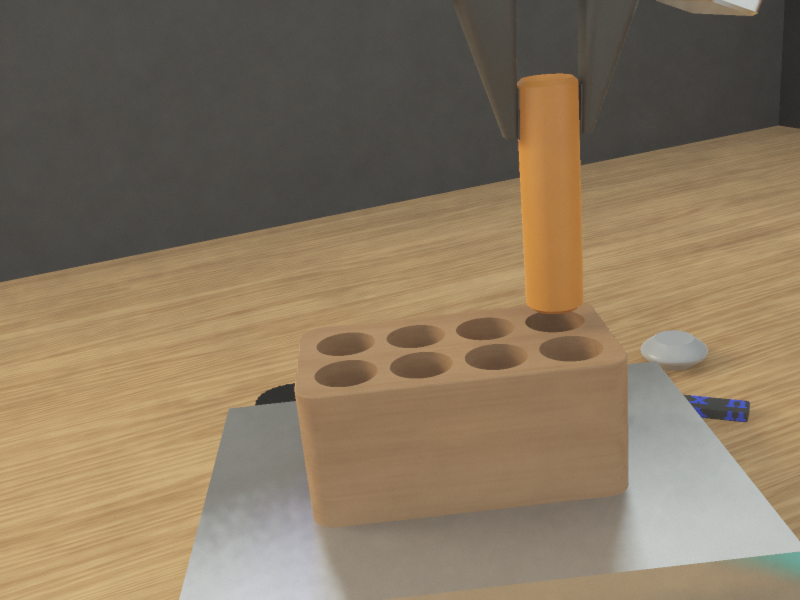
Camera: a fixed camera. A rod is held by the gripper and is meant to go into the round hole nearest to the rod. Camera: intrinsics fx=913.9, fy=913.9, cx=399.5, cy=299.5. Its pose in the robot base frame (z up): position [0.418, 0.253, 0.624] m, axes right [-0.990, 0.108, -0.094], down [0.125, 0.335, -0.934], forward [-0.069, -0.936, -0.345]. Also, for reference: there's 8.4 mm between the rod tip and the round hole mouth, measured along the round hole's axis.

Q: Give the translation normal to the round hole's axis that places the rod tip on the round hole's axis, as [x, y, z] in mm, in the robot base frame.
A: [0.1, -1.1, 0.0]
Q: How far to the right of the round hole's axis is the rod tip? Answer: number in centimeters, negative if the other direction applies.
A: 0.0
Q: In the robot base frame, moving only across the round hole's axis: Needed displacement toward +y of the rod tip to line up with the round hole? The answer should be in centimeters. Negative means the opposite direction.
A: -0.1
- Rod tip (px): (554, 305)
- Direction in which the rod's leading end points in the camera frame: [0.09, 0.93, 0.35]
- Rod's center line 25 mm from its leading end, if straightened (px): (553, 254)
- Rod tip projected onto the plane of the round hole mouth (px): (555, 321)
